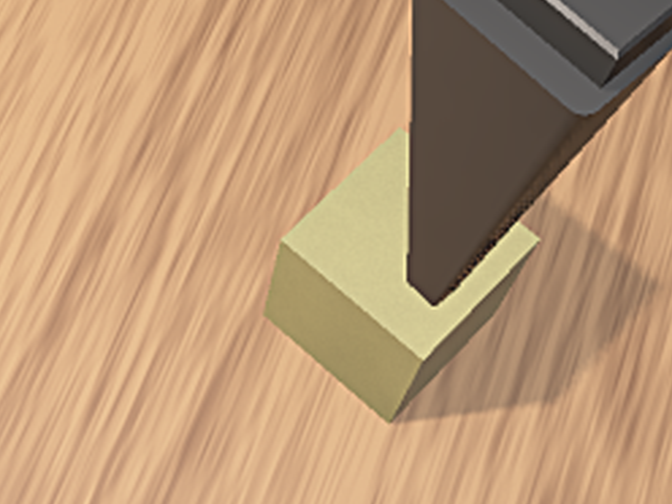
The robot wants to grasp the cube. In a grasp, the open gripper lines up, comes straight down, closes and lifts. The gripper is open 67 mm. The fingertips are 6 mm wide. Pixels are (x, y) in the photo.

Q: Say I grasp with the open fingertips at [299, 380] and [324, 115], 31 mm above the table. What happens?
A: It slips out as the fingers close.
